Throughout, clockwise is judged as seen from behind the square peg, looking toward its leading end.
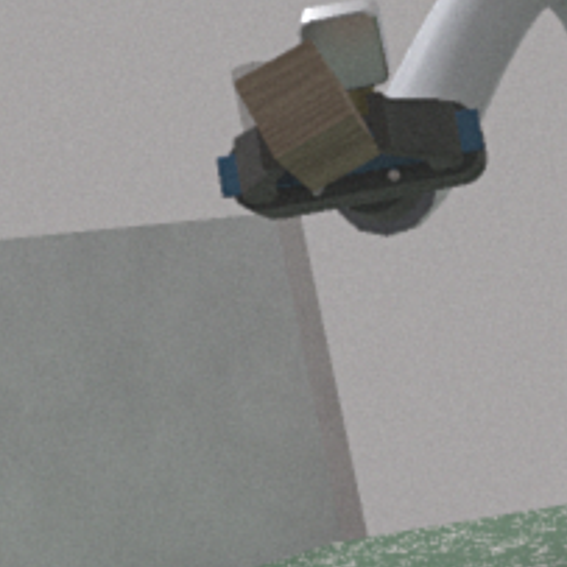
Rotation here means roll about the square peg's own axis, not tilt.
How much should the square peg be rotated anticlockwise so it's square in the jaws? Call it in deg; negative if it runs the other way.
20
